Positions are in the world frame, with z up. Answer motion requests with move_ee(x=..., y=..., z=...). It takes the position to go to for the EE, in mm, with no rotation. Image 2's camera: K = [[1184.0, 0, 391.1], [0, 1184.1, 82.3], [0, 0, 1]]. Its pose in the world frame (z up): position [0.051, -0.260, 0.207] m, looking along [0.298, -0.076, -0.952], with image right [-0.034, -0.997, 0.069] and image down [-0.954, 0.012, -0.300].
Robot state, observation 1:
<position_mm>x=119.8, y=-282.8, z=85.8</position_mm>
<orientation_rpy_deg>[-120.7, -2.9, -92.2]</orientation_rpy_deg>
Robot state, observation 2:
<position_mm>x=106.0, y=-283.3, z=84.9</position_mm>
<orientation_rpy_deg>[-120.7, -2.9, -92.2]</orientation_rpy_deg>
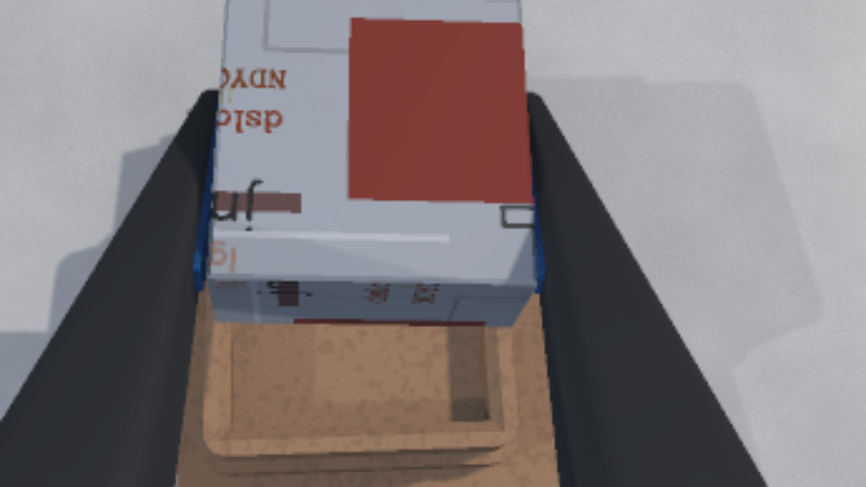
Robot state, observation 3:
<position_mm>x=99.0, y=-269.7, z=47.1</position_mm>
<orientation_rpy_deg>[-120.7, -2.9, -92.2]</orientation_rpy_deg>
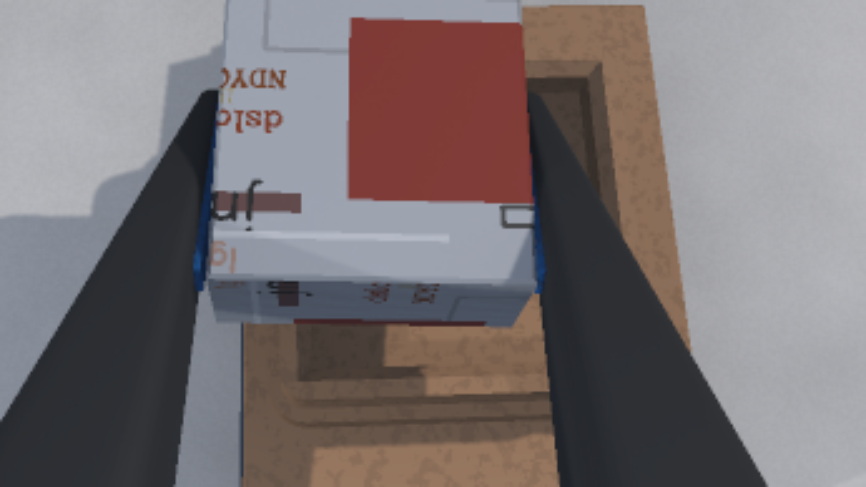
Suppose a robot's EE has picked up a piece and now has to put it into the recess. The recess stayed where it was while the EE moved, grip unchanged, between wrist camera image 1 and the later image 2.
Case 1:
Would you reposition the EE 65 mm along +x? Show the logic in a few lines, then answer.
Now at x=99.0, y=-269.7, z=47.1
Move by x=65.0, y=0.0, z=0.0
x: 99.0 + 65.0 = 164.0
y: -269.7 + 0.0 = -269.7
z: 47.1 + 0.0 = 47.1
Answer: move_ee(x=164.0, y=-269.7, z=47.1)

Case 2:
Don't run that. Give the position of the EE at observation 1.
x=119.8, y=-282.8, z=85.8
